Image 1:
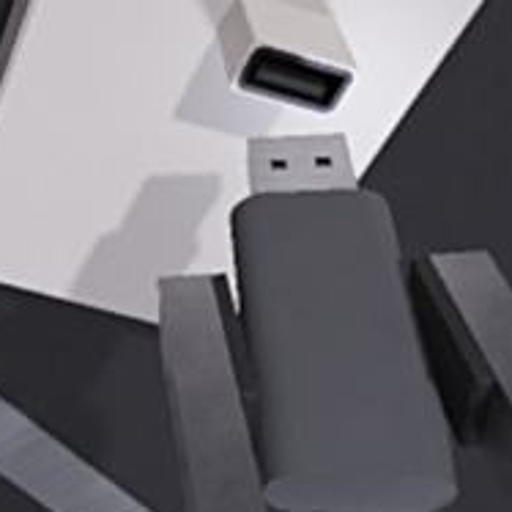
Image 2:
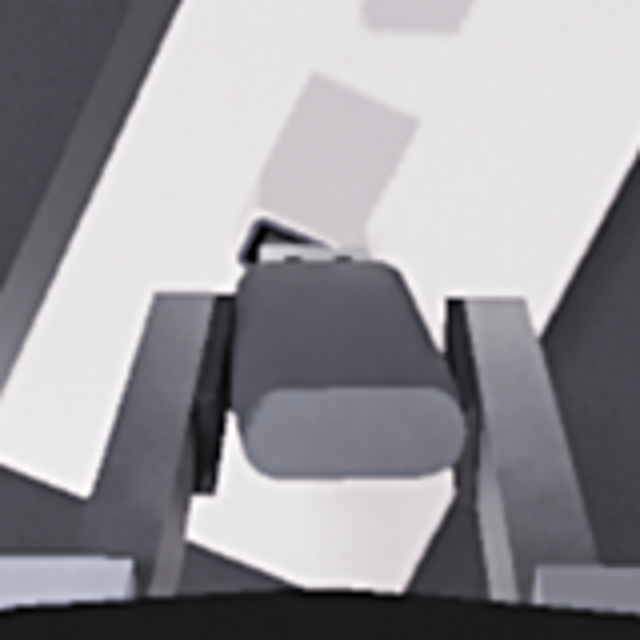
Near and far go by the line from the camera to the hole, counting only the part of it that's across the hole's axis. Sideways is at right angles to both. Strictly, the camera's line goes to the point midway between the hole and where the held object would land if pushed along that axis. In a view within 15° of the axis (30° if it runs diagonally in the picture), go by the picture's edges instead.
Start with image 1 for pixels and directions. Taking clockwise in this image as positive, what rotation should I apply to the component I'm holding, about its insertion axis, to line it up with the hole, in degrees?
+24°
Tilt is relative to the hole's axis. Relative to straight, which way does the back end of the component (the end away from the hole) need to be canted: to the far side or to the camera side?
Camera side
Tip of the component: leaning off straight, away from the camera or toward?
Toward
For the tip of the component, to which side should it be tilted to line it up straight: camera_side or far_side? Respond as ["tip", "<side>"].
["tip", "far_side"]
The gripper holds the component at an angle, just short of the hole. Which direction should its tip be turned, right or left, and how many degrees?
Left, 5 degrees
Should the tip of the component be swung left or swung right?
It should be swung left.
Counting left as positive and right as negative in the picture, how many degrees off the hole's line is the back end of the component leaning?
5°
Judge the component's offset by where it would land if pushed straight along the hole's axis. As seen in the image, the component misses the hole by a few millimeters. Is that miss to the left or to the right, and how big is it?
To the left, 2.7 mm
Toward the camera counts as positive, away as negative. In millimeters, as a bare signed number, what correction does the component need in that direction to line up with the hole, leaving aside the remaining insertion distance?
2.9
